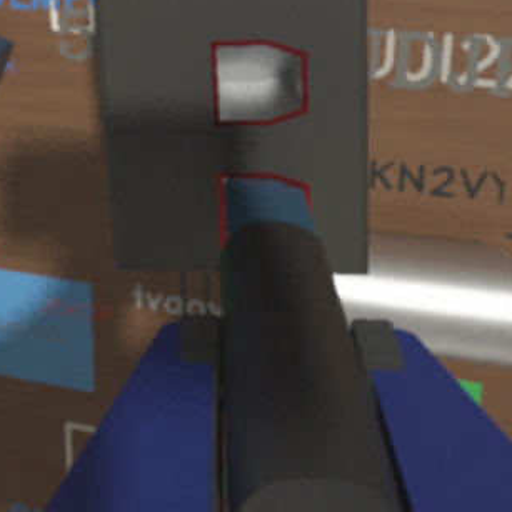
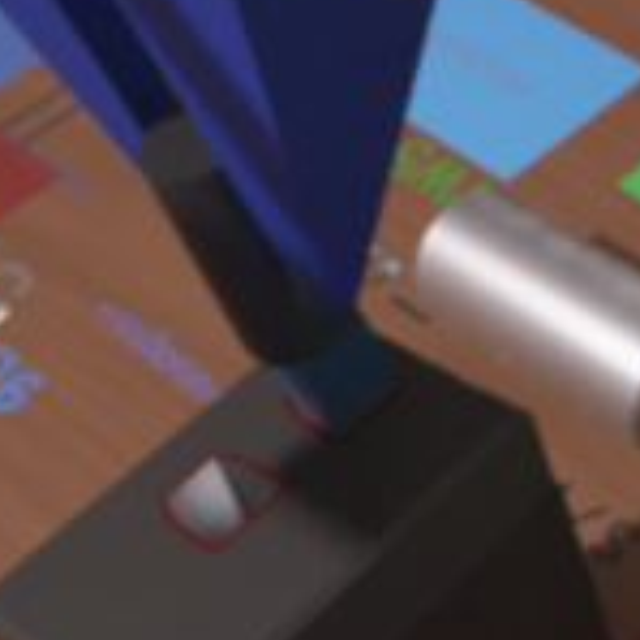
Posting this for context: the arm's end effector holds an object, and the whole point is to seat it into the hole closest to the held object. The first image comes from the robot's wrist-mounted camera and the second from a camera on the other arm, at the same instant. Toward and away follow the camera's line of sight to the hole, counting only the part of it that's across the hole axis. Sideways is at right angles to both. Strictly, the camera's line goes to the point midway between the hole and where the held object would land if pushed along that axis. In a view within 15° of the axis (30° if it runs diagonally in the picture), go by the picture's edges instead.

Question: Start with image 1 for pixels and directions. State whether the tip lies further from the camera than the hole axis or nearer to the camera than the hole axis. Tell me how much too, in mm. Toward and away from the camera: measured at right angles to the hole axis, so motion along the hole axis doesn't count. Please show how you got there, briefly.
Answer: Image 1: tip at (264, 214), hole at (264, 212)
Image 2: tip at (338, 391), hole at (339, 393)
Let g be the gap along the axis, d the offset away from image 1's camera, and s the offset to the right in image 1
s ≈ 0.0 mm
In image 1 it looks 0.3 mm out along the axis: 0.6 g + 0.8 d = 0.3
In image 2 it looks 0.0 mm across the axis (right is positive): 0.86 d - 0.5 s = 0.0
Solving: g = 0.5 mm, d = 0.0 mm
So: 0.0 mm
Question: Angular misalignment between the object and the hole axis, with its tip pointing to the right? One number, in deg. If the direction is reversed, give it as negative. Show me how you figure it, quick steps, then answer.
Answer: Tip at (264, 214)
30 mm back along its center line: (287, 362)
If it were straight, that would be at (280, 376)
The difference has a component of 8.6 px to the right
At about 8.11 px/mm, that's 8.6 / 8.11 = 1.1 mm
Its rear end leans asin(1.1 / 30) = 2° that way, so its tip points to the left
So: -2
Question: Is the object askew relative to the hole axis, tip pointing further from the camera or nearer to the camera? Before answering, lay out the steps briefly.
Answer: If it were straight, the object would be seen about 37° from end-on
It's seen about 33° from end-on
Its rear end leans 37 - 33 = 4° nearer to the camera, so its tip points further from the camera
So: Further
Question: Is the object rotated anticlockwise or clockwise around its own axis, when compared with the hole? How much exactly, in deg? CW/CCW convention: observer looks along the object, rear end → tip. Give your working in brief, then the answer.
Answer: Across its tip, its midline runs from (225, 214) to (303, 214)
Matched to the hole, that would run from (225, 215) to (303, 214)
So it's rolled about 0°
So: 0°
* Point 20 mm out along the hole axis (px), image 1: (273, 306)
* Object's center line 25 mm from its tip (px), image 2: (274, 273)
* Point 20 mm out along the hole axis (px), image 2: (298, 296)
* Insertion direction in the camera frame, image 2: [0.15, 0.69, 0.70]
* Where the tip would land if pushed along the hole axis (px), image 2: (339, 394)
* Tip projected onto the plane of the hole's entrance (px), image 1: (264, 212)
